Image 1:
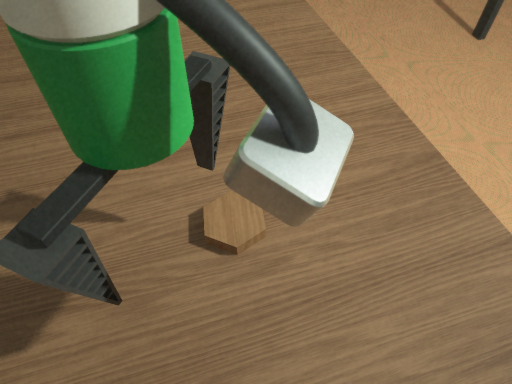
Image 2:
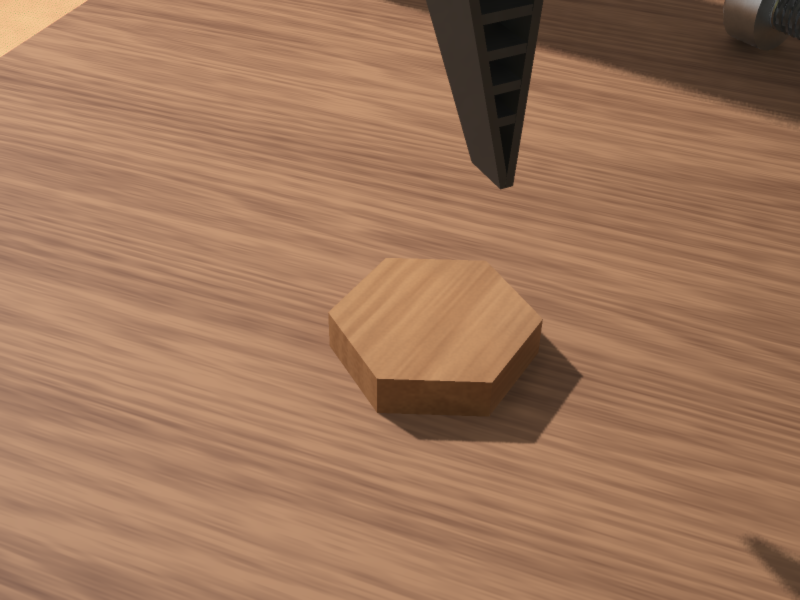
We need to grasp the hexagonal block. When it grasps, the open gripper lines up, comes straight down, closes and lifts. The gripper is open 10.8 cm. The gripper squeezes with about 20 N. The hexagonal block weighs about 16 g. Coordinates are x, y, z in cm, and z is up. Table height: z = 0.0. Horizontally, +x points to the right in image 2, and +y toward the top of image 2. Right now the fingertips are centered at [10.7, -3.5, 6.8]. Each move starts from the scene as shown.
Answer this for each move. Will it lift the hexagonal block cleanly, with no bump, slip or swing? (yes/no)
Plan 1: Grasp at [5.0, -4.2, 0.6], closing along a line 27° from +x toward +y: yes
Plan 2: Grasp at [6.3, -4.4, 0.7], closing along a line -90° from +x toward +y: yes
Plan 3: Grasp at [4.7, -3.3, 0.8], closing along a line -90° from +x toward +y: yes
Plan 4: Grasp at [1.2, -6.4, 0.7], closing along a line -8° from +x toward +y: no
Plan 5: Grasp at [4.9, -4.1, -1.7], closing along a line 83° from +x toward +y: no
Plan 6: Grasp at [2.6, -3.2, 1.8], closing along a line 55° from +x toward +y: no
